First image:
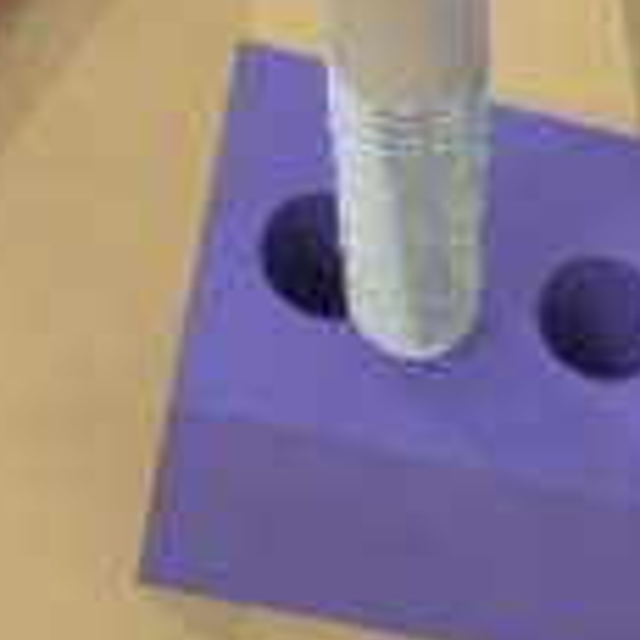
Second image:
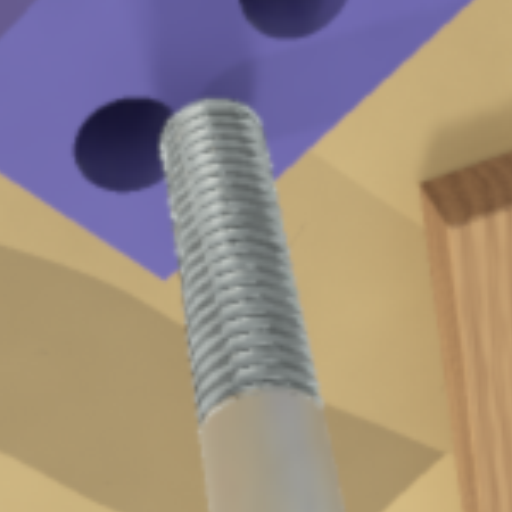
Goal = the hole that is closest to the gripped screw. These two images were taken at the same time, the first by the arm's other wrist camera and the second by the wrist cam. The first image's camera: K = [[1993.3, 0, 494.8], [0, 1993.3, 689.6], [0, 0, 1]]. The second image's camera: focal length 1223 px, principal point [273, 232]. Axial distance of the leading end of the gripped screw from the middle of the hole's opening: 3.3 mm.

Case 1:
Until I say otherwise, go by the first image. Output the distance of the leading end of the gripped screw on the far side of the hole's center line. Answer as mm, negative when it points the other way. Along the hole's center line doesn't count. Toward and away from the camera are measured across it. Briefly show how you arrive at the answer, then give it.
The first image: leading end at [414, 301], hole at [329, 255]
The second image: leading end at [212, 135], hole at [130, 145]
Let g be the gap along the axis, d the offset away from the first image's camera, and s the offset to the right in the first image
s ≈ 8.6 mm
In the first image it looks -1.5 mm out along the axis: 0.49 g + 0.87 d - 0.04 s = -1.5
In the second image it looks 1.9 mm out along the axis: 0.57 g - 0.77 d - 0.28 s = 1.9
Solving: g = 3.3 mm, d = -3.2 mm
Answer: -3.2
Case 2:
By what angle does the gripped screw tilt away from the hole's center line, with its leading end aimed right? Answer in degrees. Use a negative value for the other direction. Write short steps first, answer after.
Leading end at [414, 301]
30 mm back along its center line: [409, 116]
If it were straight, that would be at [487, 122]
The difference has a component of 75.8 px left
At about 13.17 px/mm, that's 75.8 / 13.17 = 5.8 mm
Its tail end leans asin(5.8 / 30) = 11° that way, so its leading end points right
Answer: 11
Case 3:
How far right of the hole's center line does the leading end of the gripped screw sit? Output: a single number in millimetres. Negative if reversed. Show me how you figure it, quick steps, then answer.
Leading end at [414, 301], hole at [329, 255]
Gap along the axis ≈ 3.3 mm
Pushed straight in, it lands at [407, 317]
Its miss has a component of 94.1 px right
Scale that way ≈ 10.92 px/mm
Offset = 94.1 / 10.92 = 8.6 mm
Answer: 8.6
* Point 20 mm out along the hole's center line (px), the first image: [365, 140]
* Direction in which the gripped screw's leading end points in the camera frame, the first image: [-0.03, 0.28, 0.96]
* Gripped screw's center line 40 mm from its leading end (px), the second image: [262, 426]
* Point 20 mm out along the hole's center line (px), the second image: [167, 250]
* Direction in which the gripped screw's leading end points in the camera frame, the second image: [-0.15, -0.72, 0.67]
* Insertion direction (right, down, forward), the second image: [-0.28, -0.59, 0.75]
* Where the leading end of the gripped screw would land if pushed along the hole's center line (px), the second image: [205, 119]
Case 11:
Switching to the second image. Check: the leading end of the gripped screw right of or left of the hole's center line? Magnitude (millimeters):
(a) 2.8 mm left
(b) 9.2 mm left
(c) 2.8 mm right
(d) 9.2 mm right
d
